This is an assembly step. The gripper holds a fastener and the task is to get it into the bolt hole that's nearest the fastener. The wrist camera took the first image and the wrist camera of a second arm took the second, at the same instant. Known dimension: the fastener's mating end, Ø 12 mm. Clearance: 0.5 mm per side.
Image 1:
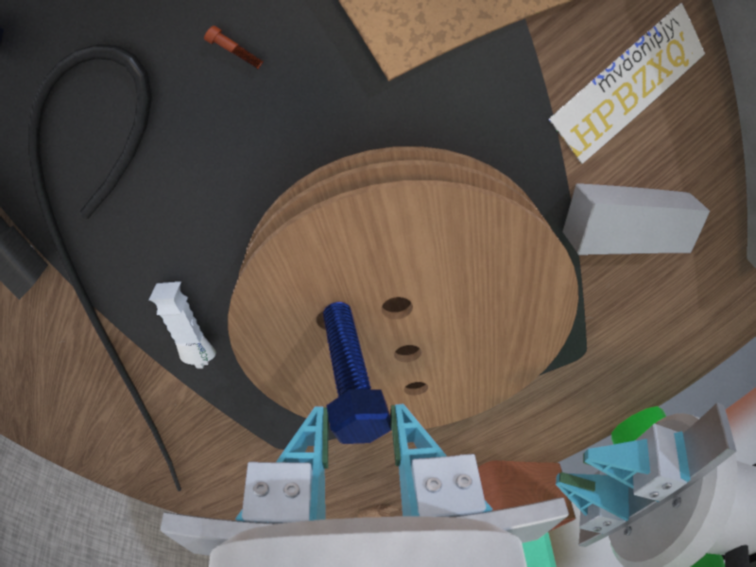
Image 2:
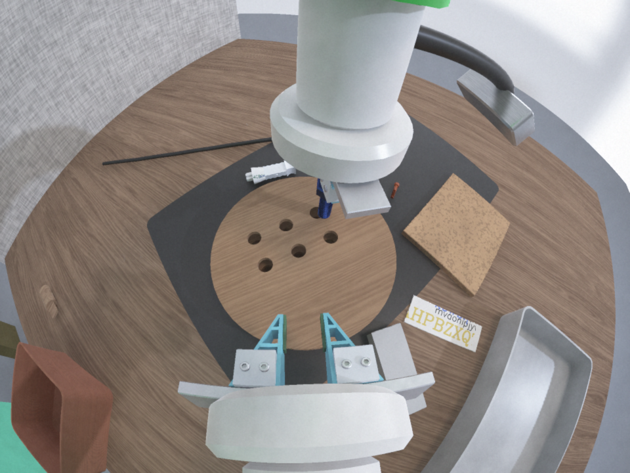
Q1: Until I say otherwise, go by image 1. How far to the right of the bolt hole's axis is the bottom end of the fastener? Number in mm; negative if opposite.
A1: 2.2

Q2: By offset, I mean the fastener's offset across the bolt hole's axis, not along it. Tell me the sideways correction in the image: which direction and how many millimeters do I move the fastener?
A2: Left, 2.2 mm

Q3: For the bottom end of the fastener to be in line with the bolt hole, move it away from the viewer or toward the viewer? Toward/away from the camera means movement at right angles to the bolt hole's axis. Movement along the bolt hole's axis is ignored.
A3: away

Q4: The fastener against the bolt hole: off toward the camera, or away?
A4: toward the camera

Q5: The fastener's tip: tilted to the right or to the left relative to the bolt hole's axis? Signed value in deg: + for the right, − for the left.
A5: -9

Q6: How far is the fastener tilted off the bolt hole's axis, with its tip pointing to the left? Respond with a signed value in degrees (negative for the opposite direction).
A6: 9
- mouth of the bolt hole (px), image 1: [331, 320]
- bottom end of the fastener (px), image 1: [337, 311]
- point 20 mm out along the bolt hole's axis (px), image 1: [330, 358]
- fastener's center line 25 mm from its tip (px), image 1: [347, 359]
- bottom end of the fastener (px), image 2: [324, 213]
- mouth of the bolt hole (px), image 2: [316, 212]
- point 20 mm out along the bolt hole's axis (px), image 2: [317, 200]
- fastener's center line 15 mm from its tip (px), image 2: [325, 206]
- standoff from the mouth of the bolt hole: 1.0 mm
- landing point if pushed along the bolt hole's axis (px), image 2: [323, 213]
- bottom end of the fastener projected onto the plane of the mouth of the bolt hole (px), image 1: [337, 309]

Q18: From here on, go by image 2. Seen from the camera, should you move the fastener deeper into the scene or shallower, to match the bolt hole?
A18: Deeper

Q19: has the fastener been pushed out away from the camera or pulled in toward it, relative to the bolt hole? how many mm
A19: pulled in toward the camera, 0.7 mm
